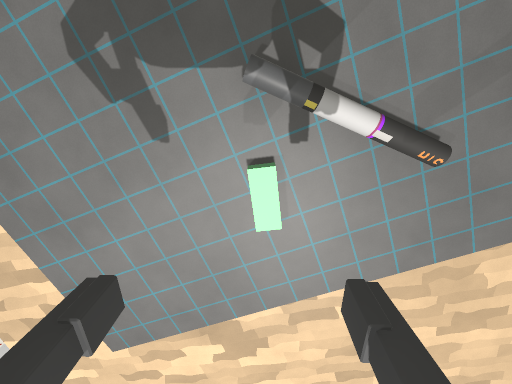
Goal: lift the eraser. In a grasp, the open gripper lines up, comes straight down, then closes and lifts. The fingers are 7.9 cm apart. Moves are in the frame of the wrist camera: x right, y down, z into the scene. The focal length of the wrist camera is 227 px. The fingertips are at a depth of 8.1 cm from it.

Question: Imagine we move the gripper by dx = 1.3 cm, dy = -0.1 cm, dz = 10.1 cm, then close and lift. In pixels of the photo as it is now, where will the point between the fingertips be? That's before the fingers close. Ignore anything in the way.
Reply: [261, 235]

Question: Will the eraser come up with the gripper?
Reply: No.

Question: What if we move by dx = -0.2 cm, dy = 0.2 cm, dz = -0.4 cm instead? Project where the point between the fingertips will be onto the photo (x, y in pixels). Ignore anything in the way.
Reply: [222, 304]

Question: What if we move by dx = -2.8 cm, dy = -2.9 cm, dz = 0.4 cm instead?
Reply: [156, 209]

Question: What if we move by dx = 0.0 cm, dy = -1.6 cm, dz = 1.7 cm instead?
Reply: [235, 238]
